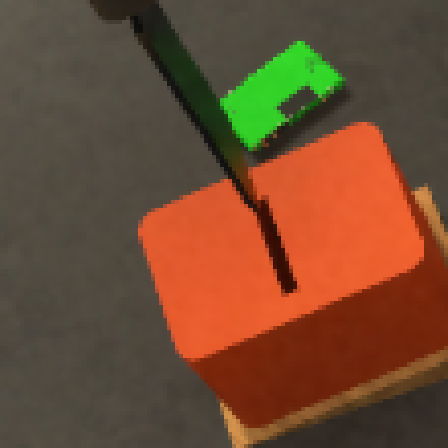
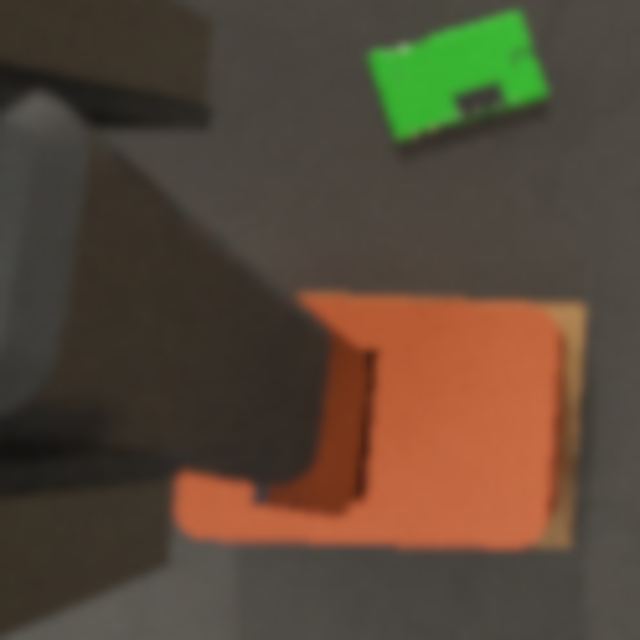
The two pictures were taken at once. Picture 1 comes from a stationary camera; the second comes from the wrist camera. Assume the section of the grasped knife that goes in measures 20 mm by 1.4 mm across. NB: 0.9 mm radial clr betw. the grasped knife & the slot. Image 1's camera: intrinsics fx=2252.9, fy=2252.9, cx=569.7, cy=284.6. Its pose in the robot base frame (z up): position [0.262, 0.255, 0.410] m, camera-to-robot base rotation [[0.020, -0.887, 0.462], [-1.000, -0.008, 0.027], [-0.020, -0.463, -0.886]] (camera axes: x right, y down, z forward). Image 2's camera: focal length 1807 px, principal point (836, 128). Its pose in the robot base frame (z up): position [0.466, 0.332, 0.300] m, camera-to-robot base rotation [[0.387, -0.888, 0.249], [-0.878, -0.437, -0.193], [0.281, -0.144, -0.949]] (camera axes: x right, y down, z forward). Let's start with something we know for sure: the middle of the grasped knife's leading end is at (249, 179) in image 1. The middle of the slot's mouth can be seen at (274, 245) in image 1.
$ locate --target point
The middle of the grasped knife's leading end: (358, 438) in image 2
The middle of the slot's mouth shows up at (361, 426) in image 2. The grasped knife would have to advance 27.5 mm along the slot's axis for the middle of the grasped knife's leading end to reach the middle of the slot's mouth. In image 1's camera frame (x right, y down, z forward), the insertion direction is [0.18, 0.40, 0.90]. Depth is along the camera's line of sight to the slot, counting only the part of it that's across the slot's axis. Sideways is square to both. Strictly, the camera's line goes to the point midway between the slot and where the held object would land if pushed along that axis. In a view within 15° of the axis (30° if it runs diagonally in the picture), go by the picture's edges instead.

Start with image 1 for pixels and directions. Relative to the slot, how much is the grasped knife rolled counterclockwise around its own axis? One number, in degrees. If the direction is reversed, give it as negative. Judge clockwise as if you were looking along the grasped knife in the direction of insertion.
-2
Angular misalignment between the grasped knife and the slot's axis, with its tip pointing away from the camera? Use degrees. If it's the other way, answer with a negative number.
-4
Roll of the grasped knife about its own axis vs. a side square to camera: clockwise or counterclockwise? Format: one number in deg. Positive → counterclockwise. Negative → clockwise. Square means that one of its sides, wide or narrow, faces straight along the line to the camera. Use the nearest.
-13
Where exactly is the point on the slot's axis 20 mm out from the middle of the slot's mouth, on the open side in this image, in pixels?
(242, 200)
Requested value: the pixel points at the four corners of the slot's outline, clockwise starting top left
(250, 202), (265, 196), (299, 290), (283, 296)
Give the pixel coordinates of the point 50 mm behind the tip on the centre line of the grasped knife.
(148, 21)
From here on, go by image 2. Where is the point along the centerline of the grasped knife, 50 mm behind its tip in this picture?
(290, 406)
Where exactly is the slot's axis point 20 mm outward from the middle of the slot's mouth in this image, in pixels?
(339, 427)
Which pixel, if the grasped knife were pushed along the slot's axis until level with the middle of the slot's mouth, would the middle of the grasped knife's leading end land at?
(386, 435)
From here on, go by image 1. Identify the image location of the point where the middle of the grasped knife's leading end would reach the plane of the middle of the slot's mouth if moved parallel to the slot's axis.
(293, 243)
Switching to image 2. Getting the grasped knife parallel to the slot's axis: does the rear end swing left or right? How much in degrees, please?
0°
